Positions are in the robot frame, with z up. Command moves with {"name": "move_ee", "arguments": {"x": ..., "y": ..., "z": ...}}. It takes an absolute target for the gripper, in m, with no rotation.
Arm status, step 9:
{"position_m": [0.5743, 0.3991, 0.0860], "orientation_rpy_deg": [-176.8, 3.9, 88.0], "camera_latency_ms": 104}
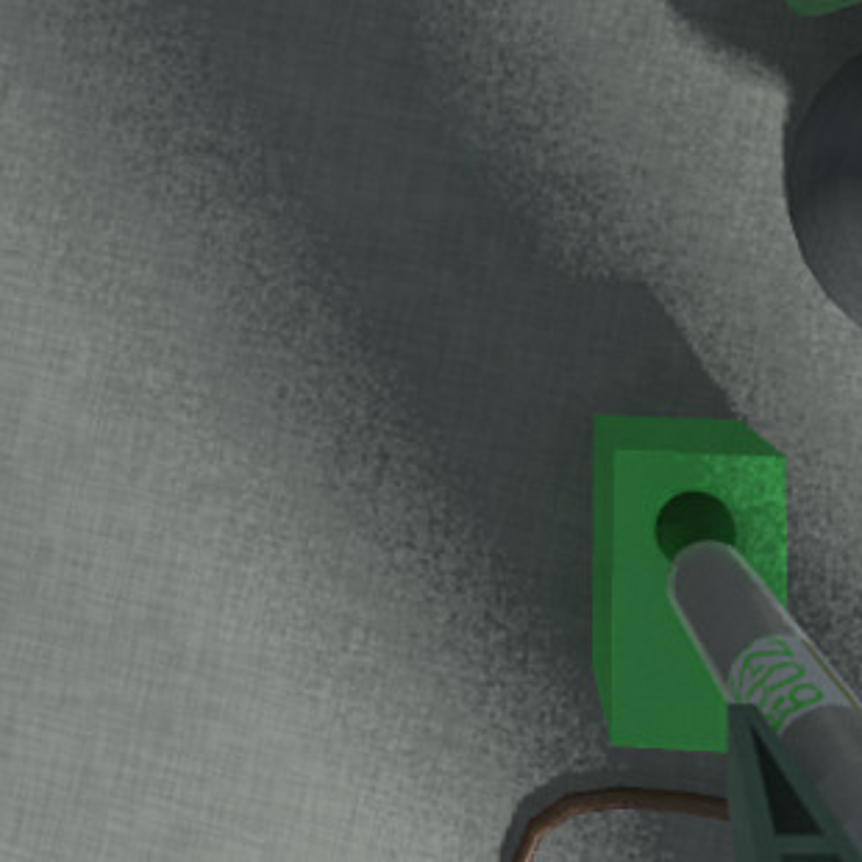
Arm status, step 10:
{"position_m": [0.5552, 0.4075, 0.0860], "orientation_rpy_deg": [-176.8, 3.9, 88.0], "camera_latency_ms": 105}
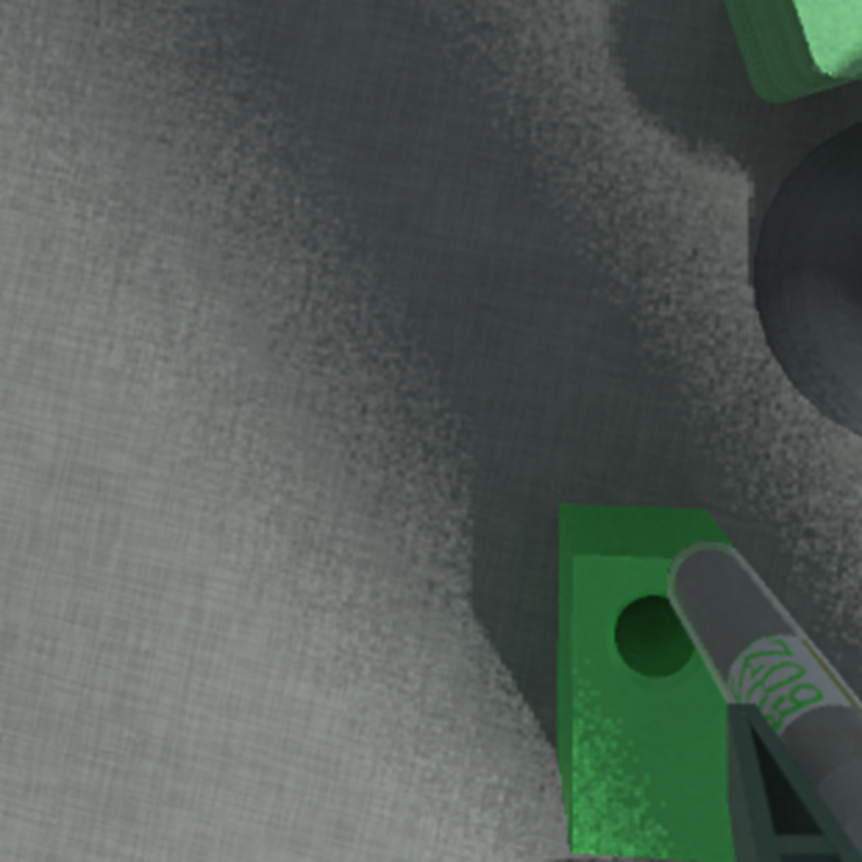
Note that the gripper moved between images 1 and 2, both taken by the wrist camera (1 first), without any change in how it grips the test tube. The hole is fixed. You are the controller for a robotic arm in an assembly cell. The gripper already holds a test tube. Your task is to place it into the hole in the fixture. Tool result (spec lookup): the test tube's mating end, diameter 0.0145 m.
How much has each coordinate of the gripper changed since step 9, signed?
[-0.0191, 0.0084, 0.0000]
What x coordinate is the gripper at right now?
0.5552 m
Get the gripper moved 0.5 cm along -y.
{"name": "move_ee", "arguments": {"x": 0.5552, "y": 0.4025, "z": 0.0860}}
